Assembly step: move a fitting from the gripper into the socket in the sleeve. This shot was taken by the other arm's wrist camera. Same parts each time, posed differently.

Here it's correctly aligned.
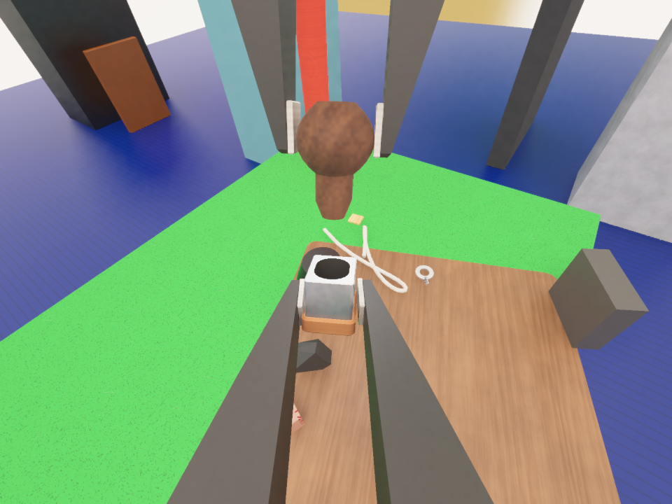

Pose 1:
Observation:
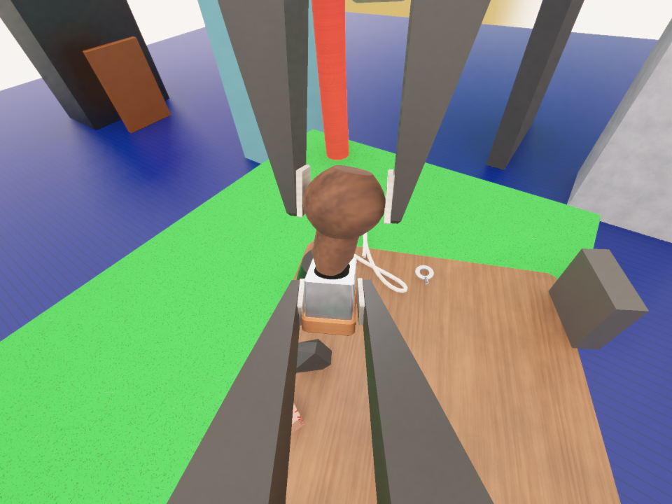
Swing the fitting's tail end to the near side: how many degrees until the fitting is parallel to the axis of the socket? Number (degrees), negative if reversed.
0
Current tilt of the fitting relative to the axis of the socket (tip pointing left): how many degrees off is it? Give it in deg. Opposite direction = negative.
11
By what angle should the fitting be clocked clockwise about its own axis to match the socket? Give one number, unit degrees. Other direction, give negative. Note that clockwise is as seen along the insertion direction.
-31
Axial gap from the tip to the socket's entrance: 2.6 mm

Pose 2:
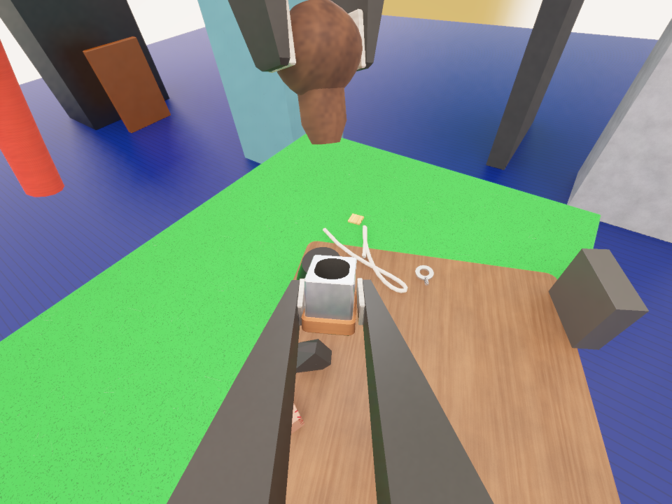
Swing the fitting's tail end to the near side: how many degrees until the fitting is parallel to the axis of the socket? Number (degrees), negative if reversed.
2
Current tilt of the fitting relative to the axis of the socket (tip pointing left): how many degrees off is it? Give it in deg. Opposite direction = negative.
-7
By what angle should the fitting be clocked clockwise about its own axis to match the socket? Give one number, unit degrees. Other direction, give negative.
34
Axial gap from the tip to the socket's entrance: 54.1 mm

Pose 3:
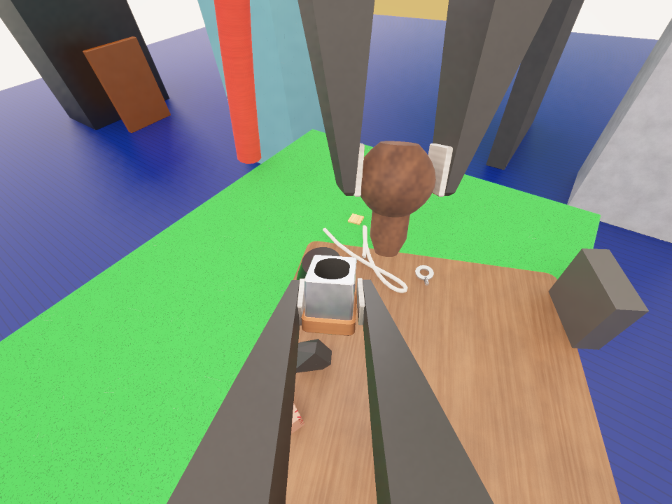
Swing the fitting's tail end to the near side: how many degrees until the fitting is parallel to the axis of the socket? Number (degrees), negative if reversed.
0
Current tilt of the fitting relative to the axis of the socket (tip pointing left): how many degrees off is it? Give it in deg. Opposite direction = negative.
1
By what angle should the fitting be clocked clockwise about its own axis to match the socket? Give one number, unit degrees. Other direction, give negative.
-5
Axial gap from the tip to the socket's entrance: 12.0 mm

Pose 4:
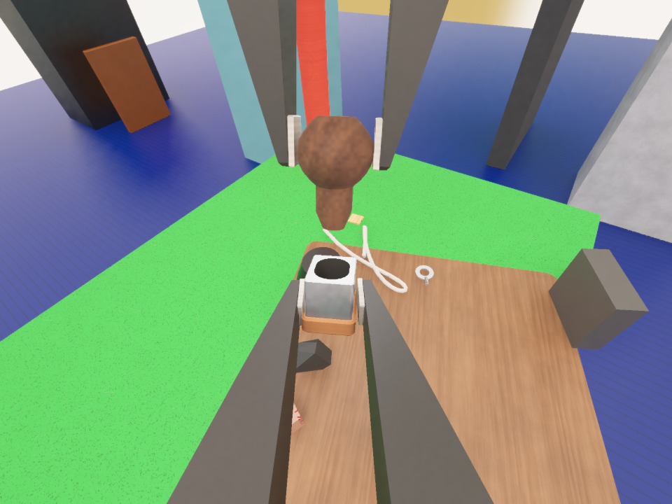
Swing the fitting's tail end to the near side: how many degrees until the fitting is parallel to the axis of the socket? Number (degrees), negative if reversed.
0
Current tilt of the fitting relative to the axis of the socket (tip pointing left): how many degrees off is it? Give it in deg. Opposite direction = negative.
0
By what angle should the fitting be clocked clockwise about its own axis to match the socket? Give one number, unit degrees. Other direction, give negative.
0
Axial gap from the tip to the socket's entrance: 20.5 mm

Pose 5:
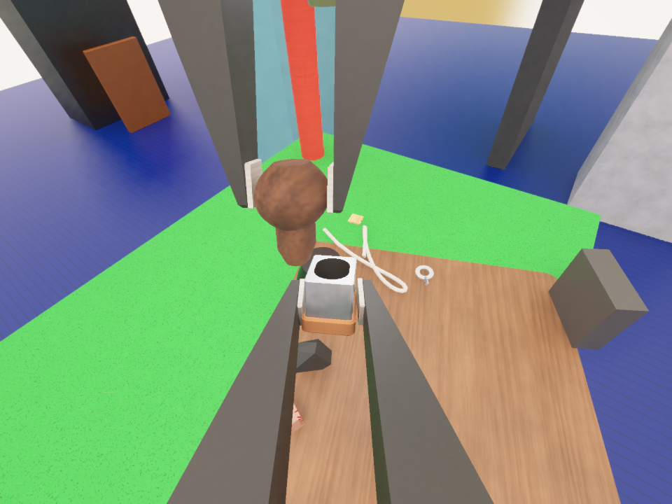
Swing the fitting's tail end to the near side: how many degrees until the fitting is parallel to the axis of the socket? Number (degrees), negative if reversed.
-1
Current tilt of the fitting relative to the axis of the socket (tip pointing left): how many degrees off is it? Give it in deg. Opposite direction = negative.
-2
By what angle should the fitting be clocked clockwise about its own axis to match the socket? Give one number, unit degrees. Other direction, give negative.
-12
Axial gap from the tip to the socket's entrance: 3.2 mm

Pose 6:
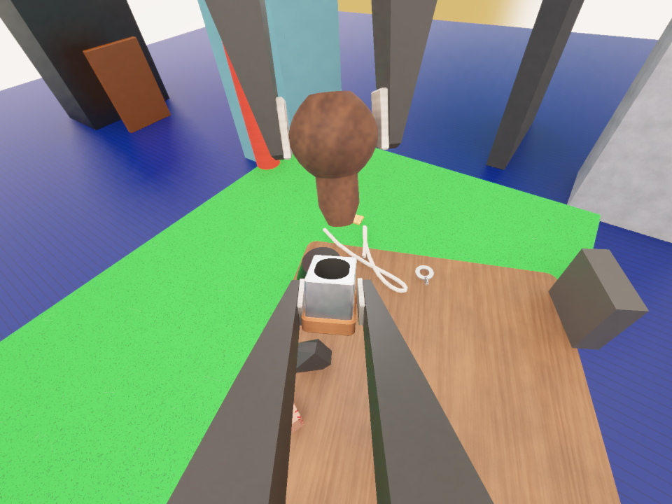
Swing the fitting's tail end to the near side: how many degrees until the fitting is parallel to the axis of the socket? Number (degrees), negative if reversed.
1
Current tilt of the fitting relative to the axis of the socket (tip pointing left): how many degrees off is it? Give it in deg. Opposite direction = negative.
-7
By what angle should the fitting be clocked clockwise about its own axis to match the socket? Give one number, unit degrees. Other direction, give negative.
4
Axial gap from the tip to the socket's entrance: 27.5 mm

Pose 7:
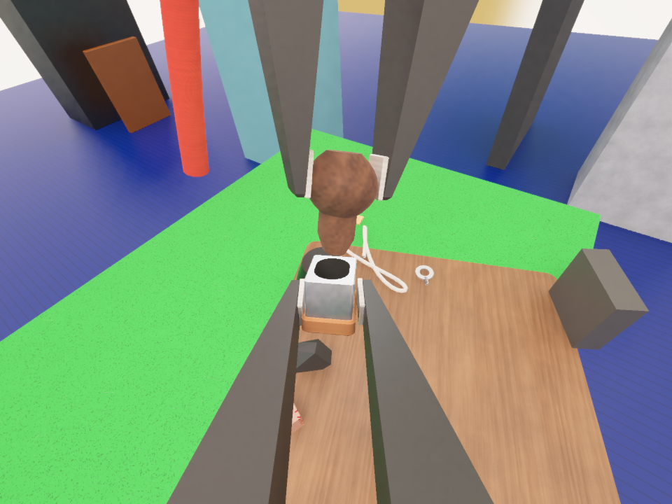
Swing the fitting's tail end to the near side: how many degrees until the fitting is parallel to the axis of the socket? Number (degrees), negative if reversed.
4
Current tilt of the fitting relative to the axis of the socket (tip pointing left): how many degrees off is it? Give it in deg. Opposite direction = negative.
4
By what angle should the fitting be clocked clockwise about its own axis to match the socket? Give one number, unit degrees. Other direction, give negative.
25
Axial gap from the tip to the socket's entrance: 7.3 mm
